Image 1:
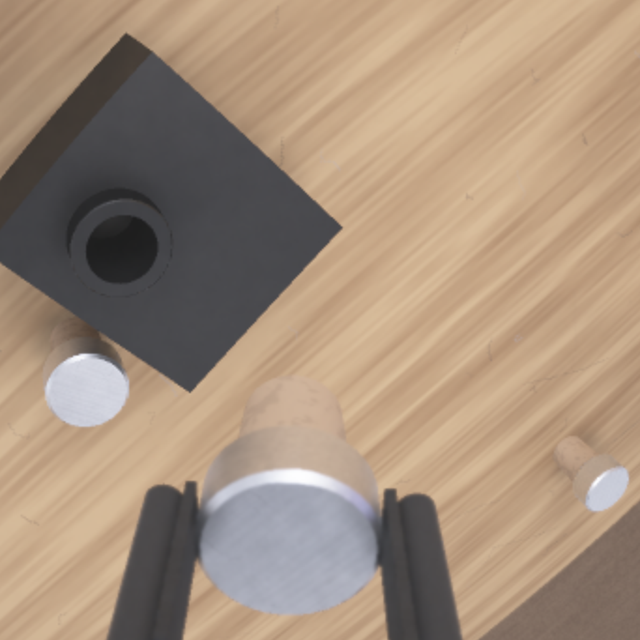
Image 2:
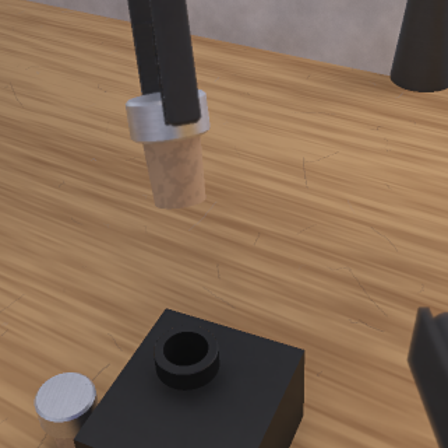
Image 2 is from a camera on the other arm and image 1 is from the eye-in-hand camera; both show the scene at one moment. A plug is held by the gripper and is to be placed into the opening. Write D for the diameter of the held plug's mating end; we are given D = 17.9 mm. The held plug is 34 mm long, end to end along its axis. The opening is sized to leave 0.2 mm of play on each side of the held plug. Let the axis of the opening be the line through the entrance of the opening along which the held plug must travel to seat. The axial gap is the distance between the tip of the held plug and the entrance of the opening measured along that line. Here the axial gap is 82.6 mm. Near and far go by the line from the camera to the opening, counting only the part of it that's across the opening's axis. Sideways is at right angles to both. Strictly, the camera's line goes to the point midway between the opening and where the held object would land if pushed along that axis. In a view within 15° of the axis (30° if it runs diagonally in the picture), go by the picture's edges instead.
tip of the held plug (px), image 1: (293, 418)
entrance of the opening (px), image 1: (122, 250)
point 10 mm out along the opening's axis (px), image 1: (128, 265)
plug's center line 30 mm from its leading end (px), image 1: (289, 534)
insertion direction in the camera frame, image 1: [-0.37, -0.48, 0.80]
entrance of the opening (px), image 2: (185, 348)
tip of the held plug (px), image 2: (180, 201)
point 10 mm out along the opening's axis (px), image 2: (183, 330)
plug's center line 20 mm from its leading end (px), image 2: (171, 139)
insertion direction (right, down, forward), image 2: [0.06, 0.81, 0.58]
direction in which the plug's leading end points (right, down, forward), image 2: [0.13, 0.96, 0.24]
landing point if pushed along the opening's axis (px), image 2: (198, 374)
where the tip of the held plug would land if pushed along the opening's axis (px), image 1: (179, 241)
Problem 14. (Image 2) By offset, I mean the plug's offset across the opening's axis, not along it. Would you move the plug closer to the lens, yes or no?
No
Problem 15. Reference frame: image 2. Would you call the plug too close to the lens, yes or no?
Yes
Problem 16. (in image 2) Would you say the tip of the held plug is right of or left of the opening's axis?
right
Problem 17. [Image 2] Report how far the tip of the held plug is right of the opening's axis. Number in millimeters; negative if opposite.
+3.8
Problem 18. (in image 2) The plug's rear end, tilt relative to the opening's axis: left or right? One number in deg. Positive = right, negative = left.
-2
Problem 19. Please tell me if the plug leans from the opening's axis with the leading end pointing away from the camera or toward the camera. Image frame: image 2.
toward
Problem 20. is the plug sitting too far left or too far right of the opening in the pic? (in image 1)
too far right
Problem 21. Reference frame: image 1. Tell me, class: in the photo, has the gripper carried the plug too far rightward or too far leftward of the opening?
It has carried it too far rightward.
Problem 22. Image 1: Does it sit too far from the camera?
Yes.
